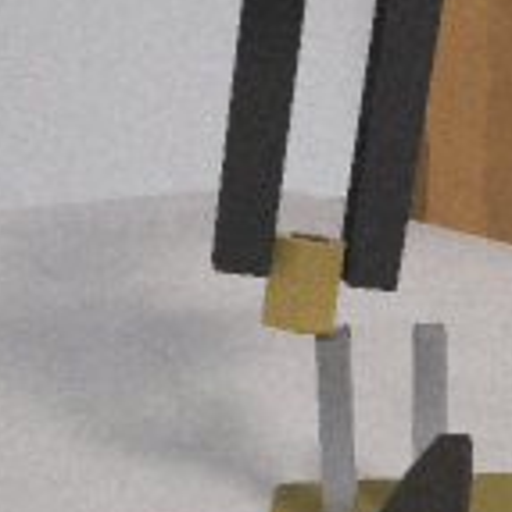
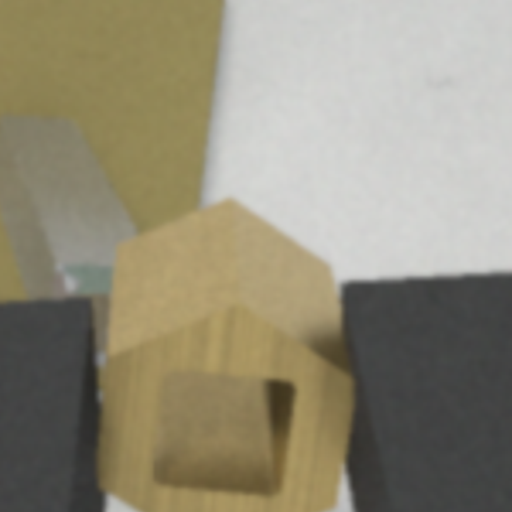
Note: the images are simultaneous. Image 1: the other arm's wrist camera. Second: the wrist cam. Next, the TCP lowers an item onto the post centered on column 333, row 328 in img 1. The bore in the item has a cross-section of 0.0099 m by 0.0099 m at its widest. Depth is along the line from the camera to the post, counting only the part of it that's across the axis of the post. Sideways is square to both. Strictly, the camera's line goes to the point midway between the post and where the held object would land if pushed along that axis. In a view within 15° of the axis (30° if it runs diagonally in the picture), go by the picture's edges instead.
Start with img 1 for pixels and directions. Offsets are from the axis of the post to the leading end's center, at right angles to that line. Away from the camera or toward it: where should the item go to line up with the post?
Away from it
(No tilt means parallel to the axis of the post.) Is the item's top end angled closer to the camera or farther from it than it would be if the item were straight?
It's angled farther from the camera.
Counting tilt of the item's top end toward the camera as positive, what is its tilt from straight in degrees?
-4°
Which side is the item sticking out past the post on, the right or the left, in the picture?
left
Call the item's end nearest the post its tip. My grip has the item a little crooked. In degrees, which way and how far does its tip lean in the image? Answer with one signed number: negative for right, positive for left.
10°
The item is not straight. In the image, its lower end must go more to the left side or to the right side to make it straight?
right
